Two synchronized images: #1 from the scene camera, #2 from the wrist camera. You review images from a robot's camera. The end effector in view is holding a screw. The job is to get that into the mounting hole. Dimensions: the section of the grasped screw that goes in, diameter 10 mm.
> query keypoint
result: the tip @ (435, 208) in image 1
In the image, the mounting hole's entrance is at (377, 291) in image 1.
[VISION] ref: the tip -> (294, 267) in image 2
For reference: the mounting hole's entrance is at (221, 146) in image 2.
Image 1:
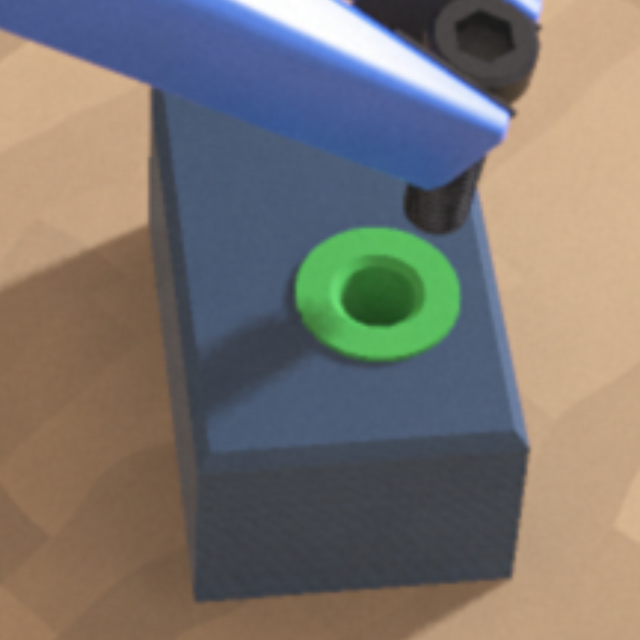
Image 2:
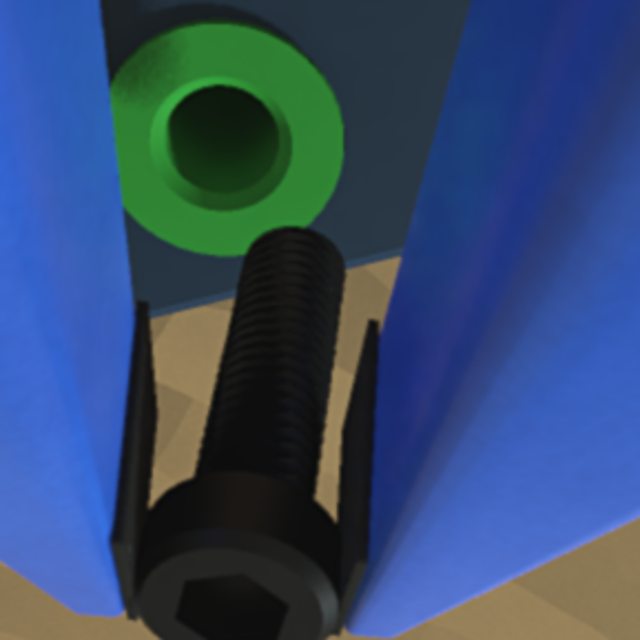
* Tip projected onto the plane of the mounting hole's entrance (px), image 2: (297, 209)
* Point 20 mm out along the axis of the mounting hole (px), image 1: (384, 204)
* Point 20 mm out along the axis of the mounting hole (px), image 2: (207, 246)
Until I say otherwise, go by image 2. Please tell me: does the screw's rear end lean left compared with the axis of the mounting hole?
Yes
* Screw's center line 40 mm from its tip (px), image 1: (481, 47)
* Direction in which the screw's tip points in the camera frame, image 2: [0.12, -0.72, 0.68]
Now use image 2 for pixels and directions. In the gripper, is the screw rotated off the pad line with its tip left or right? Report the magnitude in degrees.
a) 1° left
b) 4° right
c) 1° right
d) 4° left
b
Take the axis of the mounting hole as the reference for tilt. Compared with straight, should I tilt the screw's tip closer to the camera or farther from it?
Farther from the camera.
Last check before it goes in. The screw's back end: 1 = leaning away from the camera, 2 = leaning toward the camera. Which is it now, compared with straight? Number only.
1
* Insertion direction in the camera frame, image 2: [0.03, -0.65, 0.76]
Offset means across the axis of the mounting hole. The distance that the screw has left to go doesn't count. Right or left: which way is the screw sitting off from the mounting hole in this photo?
right
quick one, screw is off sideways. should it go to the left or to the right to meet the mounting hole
to the left
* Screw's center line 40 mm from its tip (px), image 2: (236, 584)
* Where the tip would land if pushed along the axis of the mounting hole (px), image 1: (430, 259)
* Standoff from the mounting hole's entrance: 1.17 cm
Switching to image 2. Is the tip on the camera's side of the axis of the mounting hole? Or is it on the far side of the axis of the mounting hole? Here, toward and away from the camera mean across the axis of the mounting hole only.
Far side
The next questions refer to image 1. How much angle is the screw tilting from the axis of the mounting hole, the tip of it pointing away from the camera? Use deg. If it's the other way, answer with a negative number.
6
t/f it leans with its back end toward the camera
true
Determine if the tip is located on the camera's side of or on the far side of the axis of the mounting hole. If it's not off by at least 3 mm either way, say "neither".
Far side
